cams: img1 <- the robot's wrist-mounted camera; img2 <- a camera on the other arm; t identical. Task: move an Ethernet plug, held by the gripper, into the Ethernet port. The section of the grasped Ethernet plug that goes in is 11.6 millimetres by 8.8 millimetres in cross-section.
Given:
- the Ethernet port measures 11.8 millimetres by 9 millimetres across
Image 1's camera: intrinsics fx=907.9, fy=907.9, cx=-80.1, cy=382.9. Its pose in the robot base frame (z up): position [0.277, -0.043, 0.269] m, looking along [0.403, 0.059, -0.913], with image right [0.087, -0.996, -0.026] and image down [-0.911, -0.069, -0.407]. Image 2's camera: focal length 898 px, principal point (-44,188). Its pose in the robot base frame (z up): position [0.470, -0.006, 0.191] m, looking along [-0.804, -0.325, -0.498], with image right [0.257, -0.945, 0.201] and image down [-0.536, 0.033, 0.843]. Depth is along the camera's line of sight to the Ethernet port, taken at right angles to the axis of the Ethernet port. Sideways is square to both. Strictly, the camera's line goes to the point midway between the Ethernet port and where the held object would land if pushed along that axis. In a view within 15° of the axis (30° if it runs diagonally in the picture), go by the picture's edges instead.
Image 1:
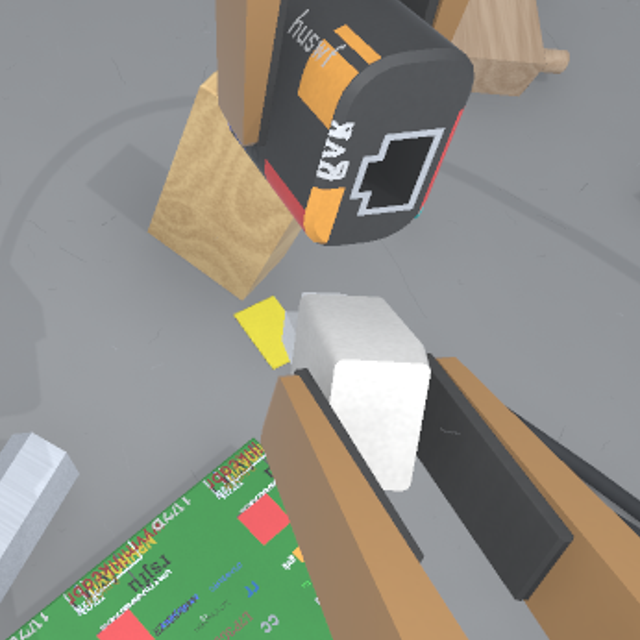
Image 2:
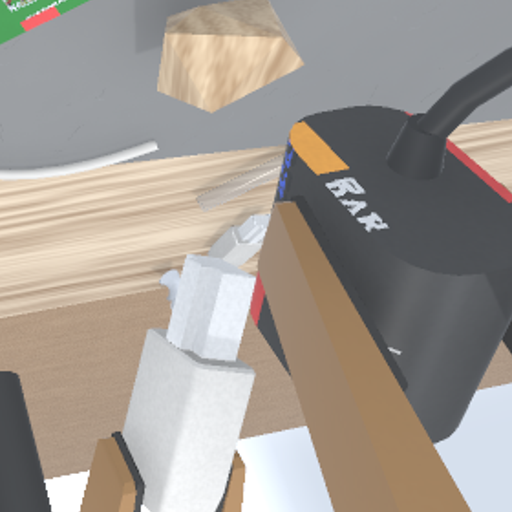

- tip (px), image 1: (319,327)
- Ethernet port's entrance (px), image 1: (399,173)
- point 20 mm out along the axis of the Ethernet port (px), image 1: (474,253)
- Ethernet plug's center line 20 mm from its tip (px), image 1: (339,365)
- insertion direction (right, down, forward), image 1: [-0.13, -0.70, 0.70]
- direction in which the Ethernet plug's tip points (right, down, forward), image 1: [0.25, -0.33, 0.91]
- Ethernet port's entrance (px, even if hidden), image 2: (352,343)
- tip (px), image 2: (221,264)
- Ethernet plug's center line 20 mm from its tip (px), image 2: (193,374)
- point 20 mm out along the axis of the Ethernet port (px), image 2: (323,426)
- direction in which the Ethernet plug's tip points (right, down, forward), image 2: [0.20, -0.97, -0.15]
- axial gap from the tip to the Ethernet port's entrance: 5.0 mm
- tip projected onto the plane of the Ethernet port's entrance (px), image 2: (225,243)
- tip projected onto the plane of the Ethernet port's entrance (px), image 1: (306,307)

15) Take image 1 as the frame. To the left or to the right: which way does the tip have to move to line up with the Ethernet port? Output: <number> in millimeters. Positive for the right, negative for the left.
+22.3

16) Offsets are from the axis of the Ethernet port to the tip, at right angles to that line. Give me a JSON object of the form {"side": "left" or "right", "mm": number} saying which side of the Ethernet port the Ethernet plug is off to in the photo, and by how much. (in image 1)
{"side": "left", "mm": 22.3}

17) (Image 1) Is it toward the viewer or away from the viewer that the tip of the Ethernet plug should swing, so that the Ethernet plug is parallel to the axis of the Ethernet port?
toward

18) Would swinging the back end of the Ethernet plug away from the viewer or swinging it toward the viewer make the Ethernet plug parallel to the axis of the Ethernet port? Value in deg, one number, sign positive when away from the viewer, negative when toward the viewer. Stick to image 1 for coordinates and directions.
+33

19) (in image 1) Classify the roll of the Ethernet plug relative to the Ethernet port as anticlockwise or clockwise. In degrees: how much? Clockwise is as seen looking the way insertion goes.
0°

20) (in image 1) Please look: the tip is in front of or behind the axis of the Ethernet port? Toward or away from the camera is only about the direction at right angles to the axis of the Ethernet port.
behind
